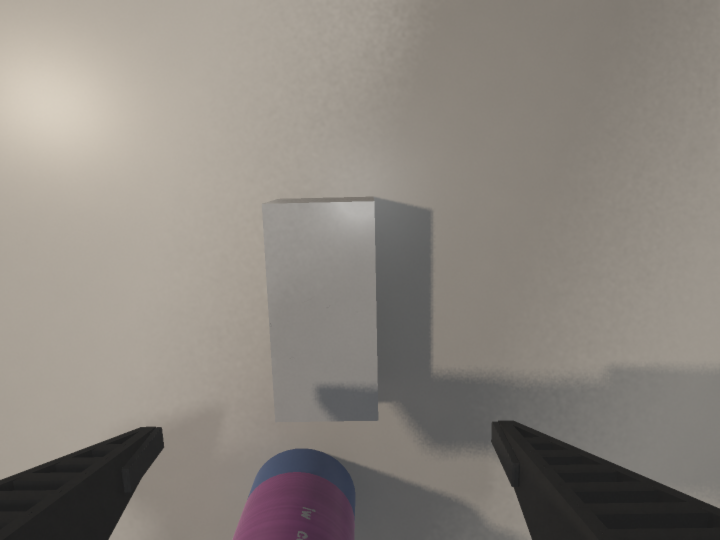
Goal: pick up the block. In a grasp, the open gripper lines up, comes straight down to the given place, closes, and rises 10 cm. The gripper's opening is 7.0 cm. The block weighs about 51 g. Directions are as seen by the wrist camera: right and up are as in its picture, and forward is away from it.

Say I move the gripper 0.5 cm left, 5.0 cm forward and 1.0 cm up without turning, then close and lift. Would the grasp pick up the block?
Yes

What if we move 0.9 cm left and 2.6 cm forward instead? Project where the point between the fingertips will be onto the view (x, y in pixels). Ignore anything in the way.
[298, 402]

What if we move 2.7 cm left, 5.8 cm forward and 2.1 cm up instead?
[255, 311]

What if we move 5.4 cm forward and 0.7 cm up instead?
[337, 358]

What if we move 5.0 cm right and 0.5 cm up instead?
[561, 412]
